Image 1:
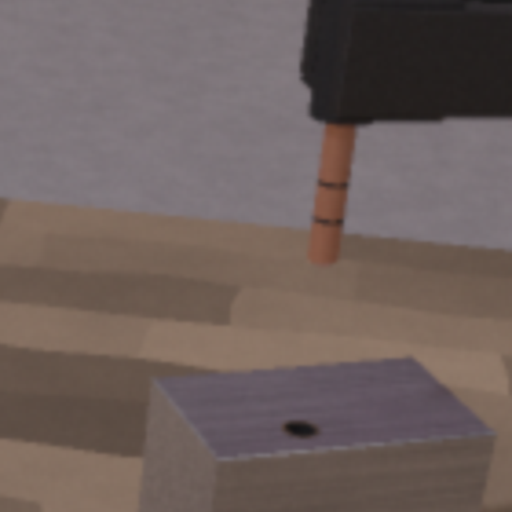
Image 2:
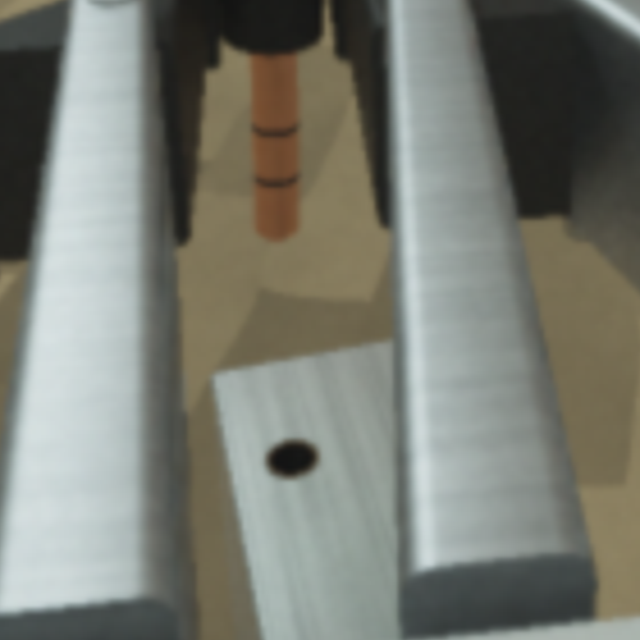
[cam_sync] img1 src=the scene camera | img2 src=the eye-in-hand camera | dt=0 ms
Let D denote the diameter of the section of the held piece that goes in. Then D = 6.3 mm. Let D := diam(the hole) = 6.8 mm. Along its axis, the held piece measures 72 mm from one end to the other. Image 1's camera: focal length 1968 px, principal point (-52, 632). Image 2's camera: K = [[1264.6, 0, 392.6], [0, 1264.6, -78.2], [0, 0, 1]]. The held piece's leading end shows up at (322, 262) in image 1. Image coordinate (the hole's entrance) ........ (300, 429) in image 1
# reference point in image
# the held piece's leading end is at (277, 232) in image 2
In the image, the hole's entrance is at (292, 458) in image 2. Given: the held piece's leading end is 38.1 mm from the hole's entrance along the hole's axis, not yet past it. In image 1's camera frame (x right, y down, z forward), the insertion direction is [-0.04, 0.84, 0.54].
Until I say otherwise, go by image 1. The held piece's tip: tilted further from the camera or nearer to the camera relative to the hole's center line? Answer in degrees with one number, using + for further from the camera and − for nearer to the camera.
-2.2

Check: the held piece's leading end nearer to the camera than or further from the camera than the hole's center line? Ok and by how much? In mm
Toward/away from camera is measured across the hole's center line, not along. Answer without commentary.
0 mm
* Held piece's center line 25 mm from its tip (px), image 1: (338, 141)
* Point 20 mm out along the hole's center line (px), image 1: (313, 343)
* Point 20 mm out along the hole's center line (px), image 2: (284, 345)
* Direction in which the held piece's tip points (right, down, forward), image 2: [-0.01, 0.95, 0.32]
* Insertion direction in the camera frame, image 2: [0.03, 0.95, 0.32]
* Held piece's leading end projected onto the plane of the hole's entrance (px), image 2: (292, 454)
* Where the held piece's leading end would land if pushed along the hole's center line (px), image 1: (296, 429)

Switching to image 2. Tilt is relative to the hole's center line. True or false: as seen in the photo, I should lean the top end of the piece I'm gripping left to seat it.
True

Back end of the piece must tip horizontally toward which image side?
Left

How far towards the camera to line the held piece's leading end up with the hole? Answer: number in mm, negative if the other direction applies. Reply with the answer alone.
1
